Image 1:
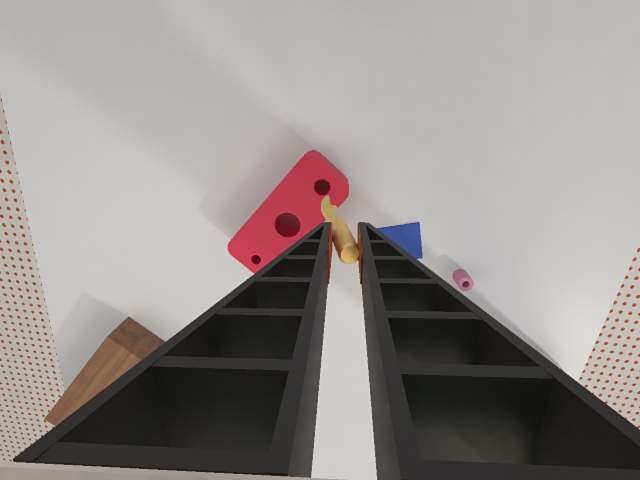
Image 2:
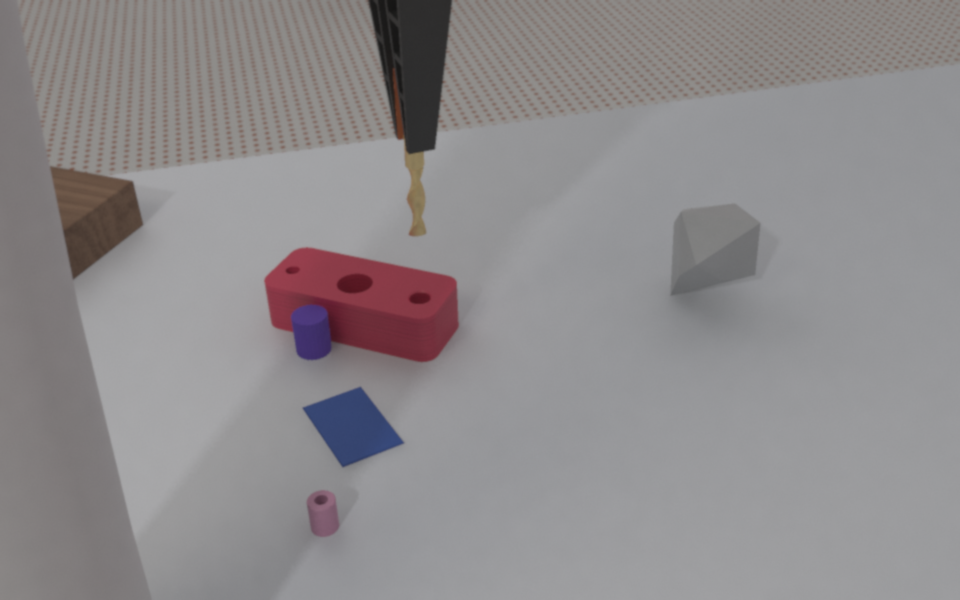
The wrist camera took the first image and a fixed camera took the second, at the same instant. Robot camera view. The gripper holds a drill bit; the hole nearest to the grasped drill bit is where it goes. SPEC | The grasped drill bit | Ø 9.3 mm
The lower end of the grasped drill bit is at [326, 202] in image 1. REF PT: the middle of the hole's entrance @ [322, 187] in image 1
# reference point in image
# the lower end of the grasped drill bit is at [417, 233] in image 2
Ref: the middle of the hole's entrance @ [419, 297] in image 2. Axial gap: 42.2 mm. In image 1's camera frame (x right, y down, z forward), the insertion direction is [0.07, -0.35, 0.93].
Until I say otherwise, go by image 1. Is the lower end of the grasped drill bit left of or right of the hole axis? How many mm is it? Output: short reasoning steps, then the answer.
Leading end at [326, 202], hole at [322, 187]
Gap along the axis ≈ 42.2 mm
Pushed straight in, it lands at [329, 188]
Its miss has a component of 7.2 px right
Scale that way ≈ 1.39 px/mm
Offset = 7.2 / 1.39 = 5.2 mm
Final answer: 5.2 mm right
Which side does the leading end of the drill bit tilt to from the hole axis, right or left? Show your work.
Leading end at [326, 202]
50 mm back along its center line: [339, 231]
If it were straight, that would be at [320, 228]
The difference has a component of 18.4 px right
At about 2.12 px/mm, that's 18.4 / 2.12 = 8.7 mm
Its rear end leans asin(8.7 / 50) = 10° that way, so its leading end points left
Final answer: left
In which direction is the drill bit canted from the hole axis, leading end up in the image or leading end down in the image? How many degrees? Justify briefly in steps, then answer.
Leading end at [326, 202]
50 mm back along its center line: [339, 231]
If it were straight, that would be at [320, 228]
The difference has a component of 2.4 px down in the image
At about 2.01 px/mm, that's 2.4 / 2.01 = 1.2 mm
Its rear end leans asin(1.2 / 50) = 1° that way, so its leading end points up in the image
Final answer: 1 deg up
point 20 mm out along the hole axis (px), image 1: [320, 193]
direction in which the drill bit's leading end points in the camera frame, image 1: [-0.11, -0.37, 0.92]
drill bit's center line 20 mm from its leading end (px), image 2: [416, 202]
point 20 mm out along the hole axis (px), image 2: [417, 265]
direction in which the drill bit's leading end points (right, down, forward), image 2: [-0.01, 0.72, 0.69]
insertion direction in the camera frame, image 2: [0.03, 0.83, 0.56]
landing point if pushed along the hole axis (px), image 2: [422, 302]
